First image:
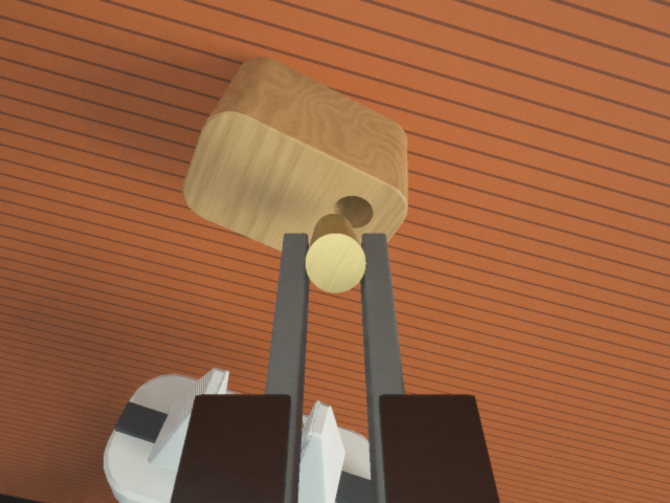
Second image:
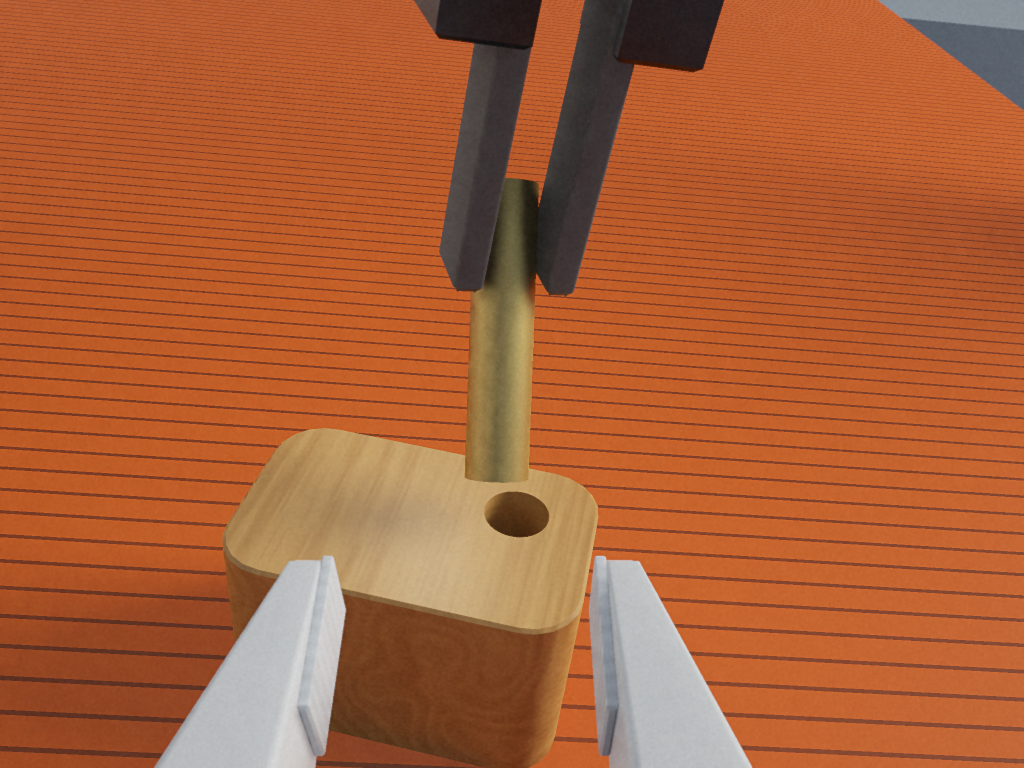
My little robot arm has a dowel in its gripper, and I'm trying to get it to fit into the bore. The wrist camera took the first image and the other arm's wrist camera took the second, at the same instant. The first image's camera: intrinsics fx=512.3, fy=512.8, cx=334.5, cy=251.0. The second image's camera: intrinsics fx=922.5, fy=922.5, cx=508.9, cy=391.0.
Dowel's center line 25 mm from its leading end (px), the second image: [500, 352]

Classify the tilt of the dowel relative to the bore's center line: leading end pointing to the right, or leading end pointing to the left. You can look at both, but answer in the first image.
Left

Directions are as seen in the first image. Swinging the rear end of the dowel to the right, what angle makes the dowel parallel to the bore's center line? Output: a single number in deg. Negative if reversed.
-2.3
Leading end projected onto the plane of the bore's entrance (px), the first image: [336, 212]
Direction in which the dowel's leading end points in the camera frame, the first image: [-0.01, -0.14, 0.99]
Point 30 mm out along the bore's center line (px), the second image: [532, 399]

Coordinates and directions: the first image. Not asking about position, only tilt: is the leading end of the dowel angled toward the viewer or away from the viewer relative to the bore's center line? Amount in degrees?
Away, 33.4°

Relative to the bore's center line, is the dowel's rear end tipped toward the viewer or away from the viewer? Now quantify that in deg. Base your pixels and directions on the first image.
Toward, 33.4°

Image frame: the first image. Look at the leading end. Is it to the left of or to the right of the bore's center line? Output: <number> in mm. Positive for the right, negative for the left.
-5.4

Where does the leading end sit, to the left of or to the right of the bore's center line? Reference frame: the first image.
Left
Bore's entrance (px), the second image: [516, 513]
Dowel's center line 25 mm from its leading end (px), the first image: [334, 243]
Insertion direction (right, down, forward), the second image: [-0.10, 0.80, 0.59]
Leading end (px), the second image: [496, 477]
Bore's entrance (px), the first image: [353, 212]
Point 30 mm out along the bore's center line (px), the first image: [345, 273]

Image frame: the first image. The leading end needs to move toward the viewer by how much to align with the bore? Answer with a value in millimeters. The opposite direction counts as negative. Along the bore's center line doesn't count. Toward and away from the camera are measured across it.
1.1

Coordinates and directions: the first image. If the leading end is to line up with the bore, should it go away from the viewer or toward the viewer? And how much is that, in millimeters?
Toward, 1.1 mm
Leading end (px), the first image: [333, 233]
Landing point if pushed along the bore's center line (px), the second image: [491, 518]
